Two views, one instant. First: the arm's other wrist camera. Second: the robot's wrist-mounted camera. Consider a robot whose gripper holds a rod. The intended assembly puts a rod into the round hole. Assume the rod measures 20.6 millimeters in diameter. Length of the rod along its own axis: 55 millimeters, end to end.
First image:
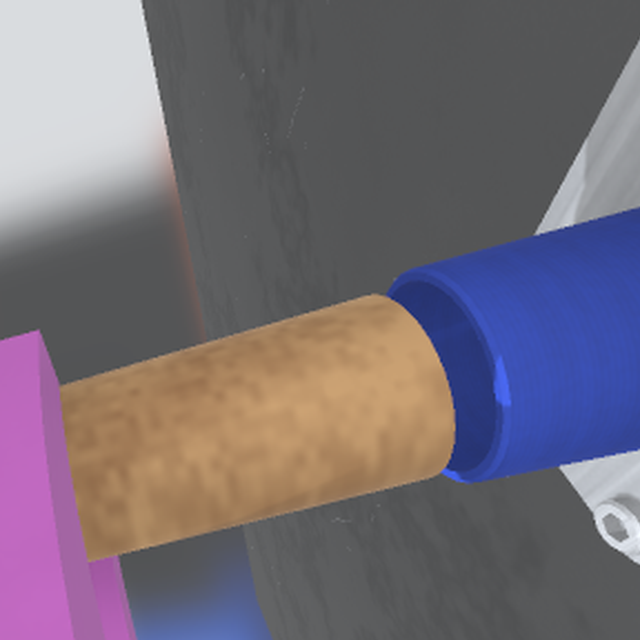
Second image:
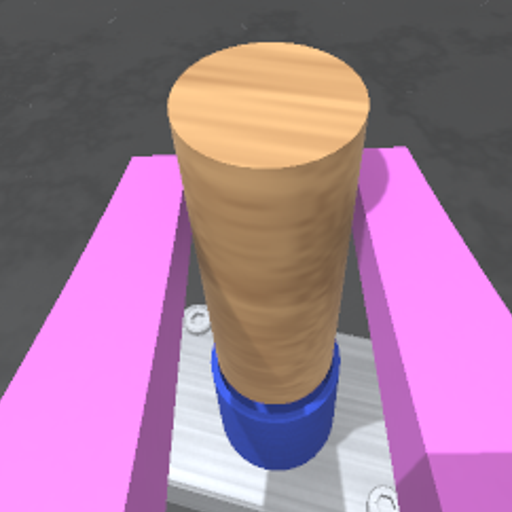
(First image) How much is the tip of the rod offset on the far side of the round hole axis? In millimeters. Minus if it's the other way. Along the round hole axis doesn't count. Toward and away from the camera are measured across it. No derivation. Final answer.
0.0

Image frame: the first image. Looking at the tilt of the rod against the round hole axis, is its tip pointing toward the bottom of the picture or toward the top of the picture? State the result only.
up

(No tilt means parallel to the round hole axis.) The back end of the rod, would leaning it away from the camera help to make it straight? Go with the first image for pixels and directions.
Yes

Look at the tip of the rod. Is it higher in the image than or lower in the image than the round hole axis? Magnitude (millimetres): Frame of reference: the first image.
lower, 0.1 mm

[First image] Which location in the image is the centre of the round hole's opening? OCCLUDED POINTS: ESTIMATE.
(429, 377)

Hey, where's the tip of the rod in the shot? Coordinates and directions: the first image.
(391, 387)

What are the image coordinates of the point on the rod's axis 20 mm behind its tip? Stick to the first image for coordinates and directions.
(208, 436)

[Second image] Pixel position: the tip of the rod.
(274, 343)

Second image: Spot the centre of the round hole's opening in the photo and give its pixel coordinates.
(275, 354)

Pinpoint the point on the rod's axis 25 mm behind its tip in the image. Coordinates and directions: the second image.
(272, 263)

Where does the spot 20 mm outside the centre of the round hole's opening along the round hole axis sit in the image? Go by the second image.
(273, 289)

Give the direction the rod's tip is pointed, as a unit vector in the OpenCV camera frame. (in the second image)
[0.03, 0.72, 0.69]

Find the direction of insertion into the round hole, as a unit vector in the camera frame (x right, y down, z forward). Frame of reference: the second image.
[0.03, 0.76, 0.65]

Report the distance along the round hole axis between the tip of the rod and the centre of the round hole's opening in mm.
3.9 mm

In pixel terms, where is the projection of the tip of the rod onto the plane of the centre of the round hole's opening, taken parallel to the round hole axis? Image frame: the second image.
(275, 354)

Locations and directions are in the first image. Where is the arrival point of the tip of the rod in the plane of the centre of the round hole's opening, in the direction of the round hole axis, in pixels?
(430, 377)
